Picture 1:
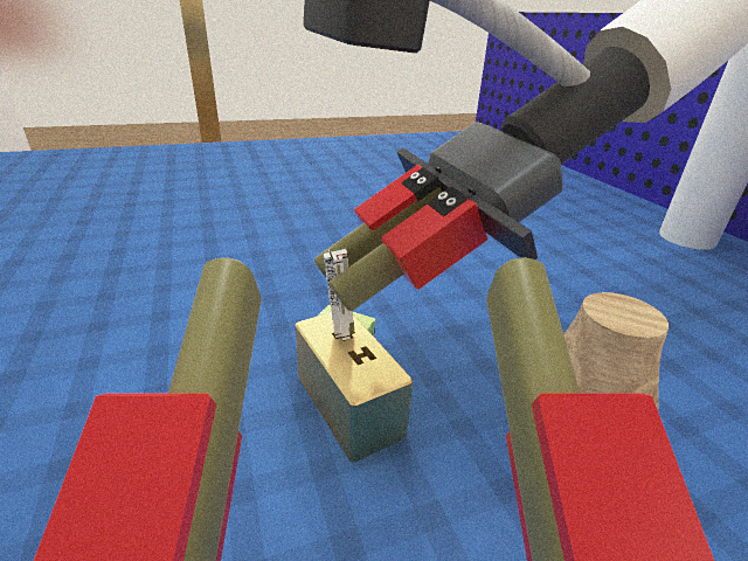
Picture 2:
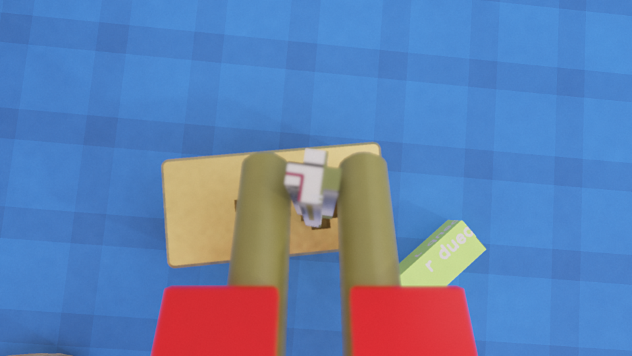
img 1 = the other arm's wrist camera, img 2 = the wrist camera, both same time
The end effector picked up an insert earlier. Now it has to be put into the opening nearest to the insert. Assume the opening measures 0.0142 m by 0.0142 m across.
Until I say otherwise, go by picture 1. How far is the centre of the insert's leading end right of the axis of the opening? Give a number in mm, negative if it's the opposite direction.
0

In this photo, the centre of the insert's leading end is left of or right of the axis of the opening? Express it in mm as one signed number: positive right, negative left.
0

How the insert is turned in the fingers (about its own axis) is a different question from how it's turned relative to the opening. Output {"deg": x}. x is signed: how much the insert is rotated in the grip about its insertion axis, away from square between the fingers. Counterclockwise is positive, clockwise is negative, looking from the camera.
{"deg": -8}

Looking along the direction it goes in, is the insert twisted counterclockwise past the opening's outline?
No.

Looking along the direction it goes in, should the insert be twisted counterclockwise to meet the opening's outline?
Yes.

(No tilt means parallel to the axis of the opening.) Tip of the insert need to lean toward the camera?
Yes

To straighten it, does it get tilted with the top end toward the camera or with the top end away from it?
Top away

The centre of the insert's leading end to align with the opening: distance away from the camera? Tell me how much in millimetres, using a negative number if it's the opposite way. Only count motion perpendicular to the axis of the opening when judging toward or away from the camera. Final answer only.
1

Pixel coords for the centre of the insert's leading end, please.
(344,332)

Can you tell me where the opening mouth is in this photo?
(343,333)

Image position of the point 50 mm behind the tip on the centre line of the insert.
(337,268)

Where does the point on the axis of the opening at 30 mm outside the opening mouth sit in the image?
(343,293)

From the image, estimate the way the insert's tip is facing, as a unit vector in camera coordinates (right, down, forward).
[0.04, 0.80, 0.60]

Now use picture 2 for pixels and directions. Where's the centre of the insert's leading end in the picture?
(315,209)

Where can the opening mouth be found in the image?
(319,209)

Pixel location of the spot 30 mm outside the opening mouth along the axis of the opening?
(326,209)

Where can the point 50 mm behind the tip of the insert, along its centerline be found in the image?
(313,184)

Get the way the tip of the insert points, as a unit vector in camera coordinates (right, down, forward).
[0.01, 0.21, 0.98]

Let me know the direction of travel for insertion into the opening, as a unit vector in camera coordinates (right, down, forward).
[-0.06, 0.09, 0.99]

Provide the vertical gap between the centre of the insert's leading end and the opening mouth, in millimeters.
1 mm

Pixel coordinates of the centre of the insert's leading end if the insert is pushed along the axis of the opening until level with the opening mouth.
(315,209)

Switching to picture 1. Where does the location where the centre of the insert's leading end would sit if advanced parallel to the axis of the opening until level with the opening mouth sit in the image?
(344,334)
